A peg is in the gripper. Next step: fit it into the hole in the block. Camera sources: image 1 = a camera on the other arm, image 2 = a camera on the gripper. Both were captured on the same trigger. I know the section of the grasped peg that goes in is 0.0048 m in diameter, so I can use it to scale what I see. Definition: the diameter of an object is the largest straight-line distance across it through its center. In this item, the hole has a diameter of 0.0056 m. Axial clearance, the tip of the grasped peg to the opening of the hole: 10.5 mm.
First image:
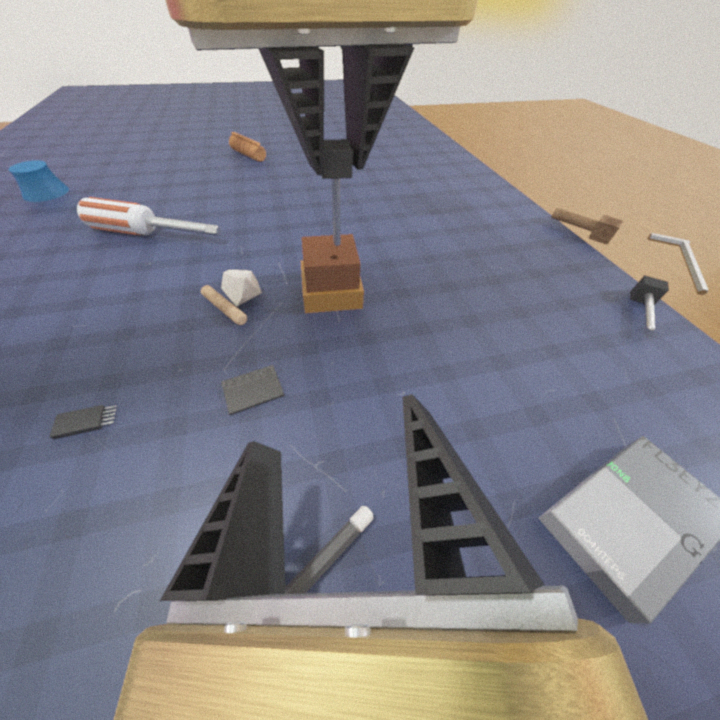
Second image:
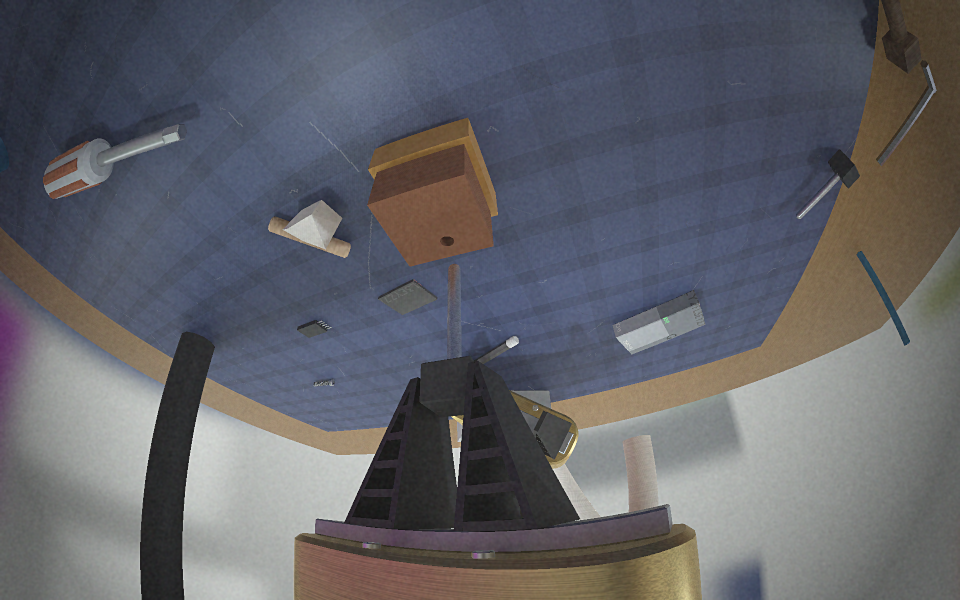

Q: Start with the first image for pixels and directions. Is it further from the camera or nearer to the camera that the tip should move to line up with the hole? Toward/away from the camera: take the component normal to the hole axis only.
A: further
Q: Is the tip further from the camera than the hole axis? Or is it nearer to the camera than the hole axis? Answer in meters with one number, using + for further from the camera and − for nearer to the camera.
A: -0.003
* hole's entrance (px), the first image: (334, 257)
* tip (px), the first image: (337, 245)
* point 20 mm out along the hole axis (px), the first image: (333, 229)
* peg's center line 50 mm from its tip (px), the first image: (335, 158)
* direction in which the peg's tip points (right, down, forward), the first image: [-0.02, 0.63, 0.78]
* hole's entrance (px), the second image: (447, 241)
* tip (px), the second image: (454, 265)
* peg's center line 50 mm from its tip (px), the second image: (454, 389)
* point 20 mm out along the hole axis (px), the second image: (446, 280)
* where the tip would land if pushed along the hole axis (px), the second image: (454, 245)
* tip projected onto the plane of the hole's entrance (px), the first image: (337, 259)
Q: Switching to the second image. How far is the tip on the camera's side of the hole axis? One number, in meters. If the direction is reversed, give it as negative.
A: -0.002
